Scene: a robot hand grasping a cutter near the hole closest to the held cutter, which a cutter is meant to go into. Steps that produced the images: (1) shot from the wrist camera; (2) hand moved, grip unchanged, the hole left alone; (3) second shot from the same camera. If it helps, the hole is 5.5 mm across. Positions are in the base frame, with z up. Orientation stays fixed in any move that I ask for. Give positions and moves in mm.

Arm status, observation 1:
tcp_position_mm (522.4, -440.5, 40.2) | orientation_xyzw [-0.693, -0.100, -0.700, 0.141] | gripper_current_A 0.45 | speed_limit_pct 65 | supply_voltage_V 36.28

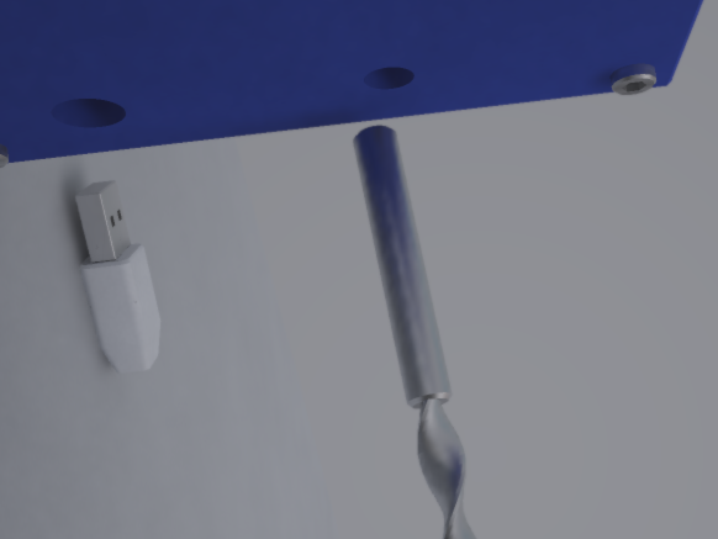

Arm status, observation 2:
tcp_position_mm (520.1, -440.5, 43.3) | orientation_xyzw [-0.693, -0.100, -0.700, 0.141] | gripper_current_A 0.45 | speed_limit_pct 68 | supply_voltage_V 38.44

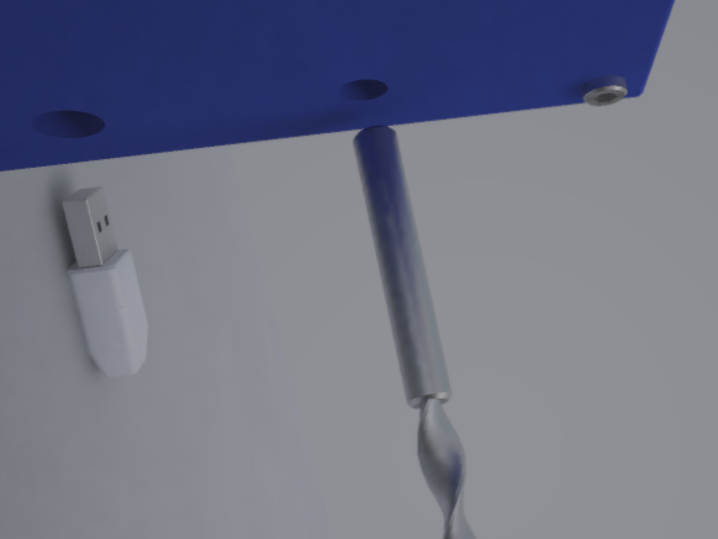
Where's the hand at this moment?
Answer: (520.1, -440.5, 43.3)
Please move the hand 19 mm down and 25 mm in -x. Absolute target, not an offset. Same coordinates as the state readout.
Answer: (495.1, -440.5, 24.3)
